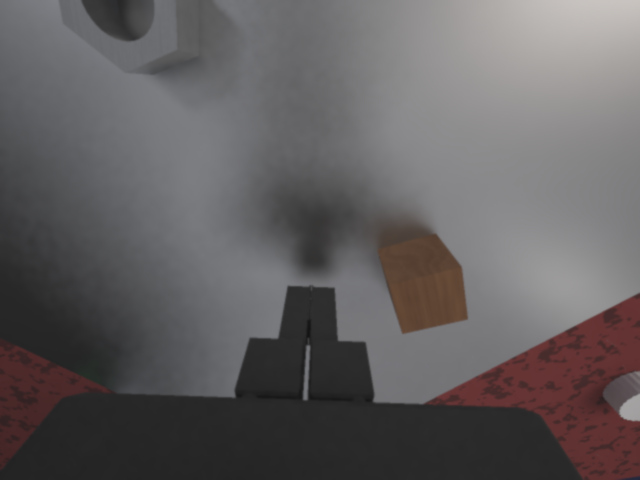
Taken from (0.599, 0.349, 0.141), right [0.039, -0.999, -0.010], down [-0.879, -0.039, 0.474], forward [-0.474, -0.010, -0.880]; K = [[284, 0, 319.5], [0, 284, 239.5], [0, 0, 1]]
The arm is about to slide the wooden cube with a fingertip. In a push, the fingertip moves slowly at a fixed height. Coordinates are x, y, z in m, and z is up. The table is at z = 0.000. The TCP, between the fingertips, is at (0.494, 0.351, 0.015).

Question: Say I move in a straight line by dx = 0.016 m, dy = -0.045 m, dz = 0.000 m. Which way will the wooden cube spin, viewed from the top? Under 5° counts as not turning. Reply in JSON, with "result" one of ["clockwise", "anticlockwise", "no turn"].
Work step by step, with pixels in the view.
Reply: The push goes from (310, 297) to (395, 277).
In the view, it goes mostly right.
The center of mass is at (419, 282).
The push's line passes above the center of mass.
Pushing right, above the center of mass, turns it clockwise.
Answer: {"result": "clockwise"}
